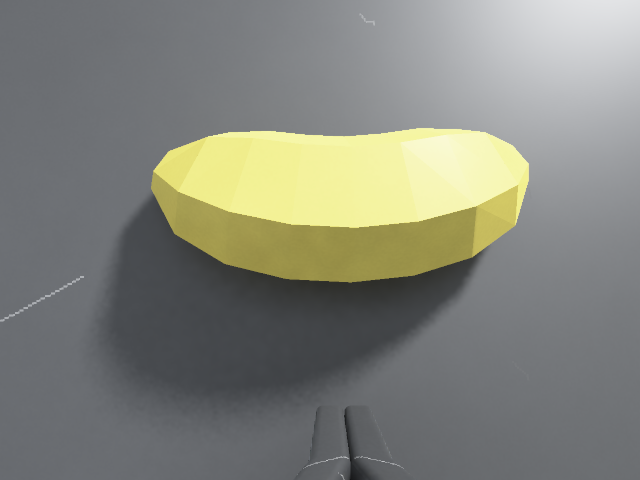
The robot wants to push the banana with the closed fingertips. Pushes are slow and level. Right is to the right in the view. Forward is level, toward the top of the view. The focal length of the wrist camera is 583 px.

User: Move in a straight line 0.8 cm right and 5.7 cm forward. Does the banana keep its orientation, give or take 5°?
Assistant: No.

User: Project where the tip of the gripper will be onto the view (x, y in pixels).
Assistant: (372, 202)

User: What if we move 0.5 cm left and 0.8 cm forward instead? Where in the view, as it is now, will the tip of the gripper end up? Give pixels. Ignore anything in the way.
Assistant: (318, 418)

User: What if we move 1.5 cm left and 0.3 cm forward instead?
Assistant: (275, 440)
